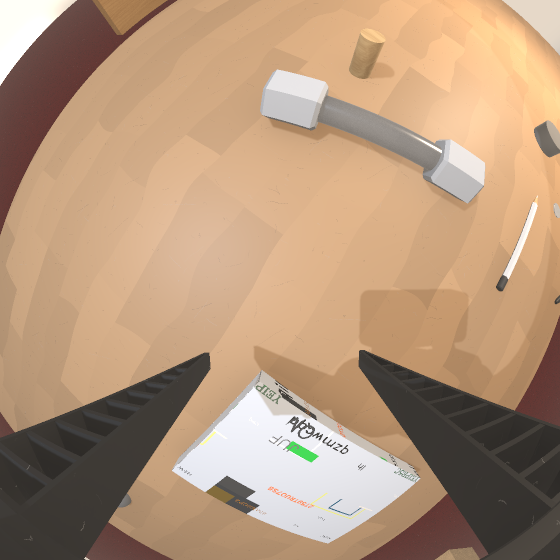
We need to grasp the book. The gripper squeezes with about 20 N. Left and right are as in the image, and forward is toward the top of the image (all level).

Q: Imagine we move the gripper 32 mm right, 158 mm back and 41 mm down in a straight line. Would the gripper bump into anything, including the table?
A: Yes
